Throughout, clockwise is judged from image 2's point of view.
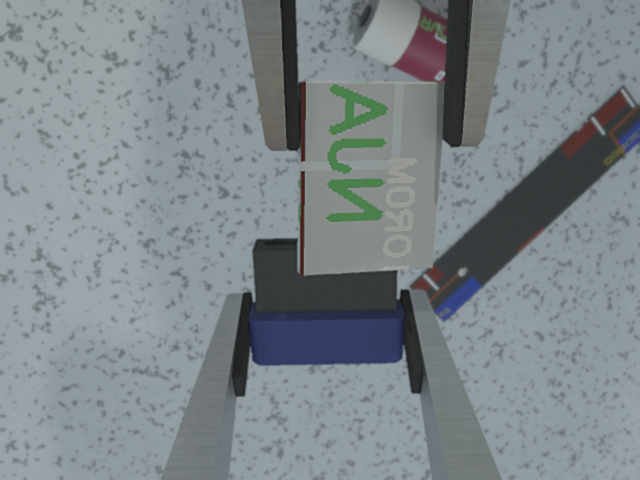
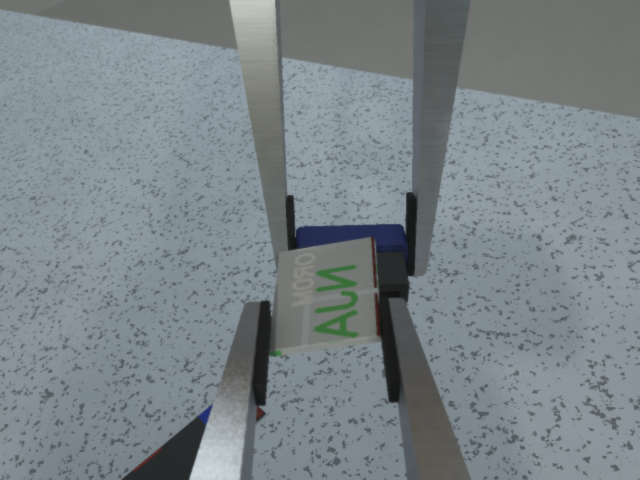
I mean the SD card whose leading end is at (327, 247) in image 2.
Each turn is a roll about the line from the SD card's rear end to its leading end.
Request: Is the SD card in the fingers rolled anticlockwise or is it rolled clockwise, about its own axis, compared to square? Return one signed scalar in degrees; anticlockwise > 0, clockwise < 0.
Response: 12.2
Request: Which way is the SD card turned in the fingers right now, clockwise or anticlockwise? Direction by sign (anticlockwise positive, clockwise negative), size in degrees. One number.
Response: 12.2
